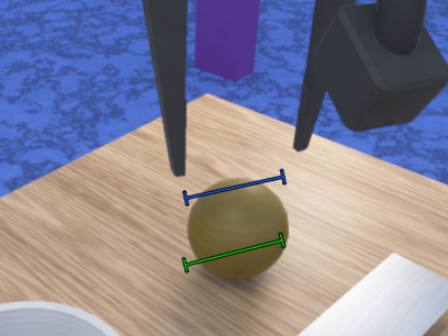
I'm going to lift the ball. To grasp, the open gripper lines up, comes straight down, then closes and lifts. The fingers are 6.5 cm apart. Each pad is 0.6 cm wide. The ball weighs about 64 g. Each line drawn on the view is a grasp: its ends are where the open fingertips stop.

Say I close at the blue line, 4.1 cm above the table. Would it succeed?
No.
